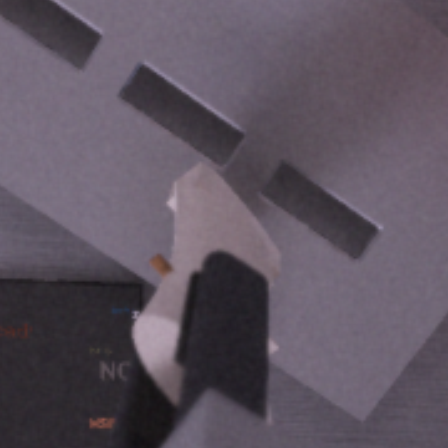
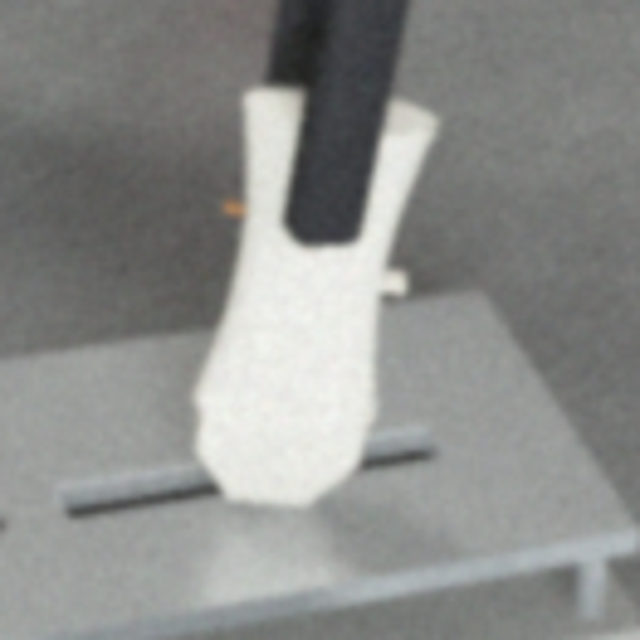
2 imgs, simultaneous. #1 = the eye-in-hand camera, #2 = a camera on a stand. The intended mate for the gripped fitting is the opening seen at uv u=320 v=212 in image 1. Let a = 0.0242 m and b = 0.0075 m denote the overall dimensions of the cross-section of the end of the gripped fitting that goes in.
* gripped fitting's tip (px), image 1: [229, 200]
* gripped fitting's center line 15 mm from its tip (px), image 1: [226, 226]
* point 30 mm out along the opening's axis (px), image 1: [334, 241]
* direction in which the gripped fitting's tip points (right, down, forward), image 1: [0.02, -0.46, 0.89]
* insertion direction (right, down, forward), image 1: [-0.01, -0.28, 0.96]
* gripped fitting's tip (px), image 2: [267, 494]
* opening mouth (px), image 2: [358, 453]
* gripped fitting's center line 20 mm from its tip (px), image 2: [286, 398]
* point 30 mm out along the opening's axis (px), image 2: [363, 293]
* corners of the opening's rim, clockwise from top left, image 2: [274, 452], [425, 427], [441, 454], [289, 480]
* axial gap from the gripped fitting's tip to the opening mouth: 1 mm
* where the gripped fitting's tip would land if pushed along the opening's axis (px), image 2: [267, 500]
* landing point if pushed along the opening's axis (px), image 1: [229, 199]
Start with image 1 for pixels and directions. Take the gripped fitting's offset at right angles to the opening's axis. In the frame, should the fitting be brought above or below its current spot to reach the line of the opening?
Below
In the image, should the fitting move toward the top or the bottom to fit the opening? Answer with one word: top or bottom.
bottom
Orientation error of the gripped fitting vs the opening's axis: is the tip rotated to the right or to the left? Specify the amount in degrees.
right, 2 deg
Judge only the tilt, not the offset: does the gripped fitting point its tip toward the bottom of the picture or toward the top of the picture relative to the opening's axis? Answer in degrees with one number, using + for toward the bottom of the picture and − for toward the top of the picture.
-11
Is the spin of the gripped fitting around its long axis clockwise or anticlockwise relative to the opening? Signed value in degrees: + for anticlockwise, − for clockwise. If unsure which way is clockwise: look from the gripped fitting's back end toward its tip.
-16
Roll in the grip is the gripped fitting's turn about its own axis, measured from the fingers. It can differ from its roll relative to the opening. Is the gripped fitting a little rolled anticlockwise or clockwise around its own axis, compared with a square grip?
clockwise
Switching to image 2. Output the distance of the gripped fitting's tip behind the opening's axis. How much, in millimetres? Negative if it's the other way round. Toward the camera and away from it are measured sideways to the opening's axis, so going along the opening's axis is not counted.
-13
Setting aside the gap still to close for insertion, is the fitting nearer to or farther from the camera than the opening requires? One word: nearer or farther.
nearer
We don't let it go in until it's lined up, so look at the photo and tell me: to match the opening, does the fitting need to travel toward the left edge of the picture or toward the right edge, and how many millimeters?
Toward the right edge, 14 mm
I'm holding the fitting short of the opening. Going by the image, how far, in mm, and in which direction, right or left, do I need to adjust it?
14 mm, right
